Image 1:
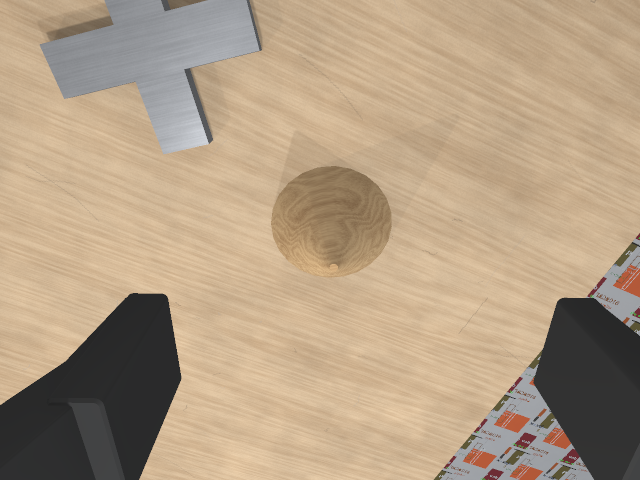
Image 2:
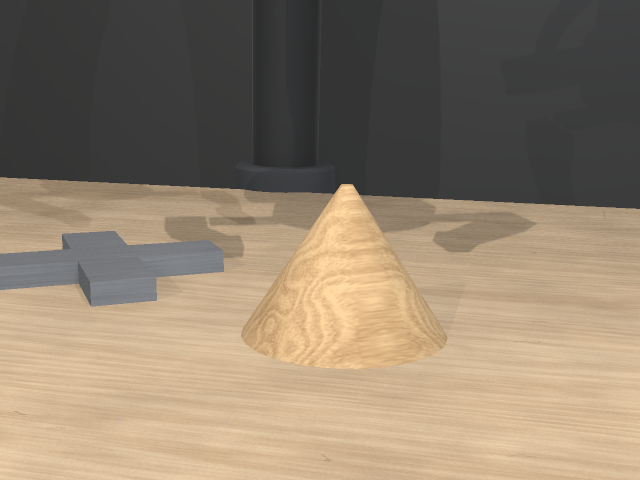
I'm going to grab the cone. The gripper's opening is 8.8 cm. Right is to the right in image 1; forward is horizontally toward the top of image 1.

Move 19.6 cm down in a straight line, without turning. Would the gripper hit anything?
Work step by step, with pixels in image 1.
Path of the gripper's tip: (359, 340) to (335, 152)
Height above the table: 18.4 cm to -1.2 cm
After 18.4 cm, a finger hits the table at (252, 136).
Answer: Yes
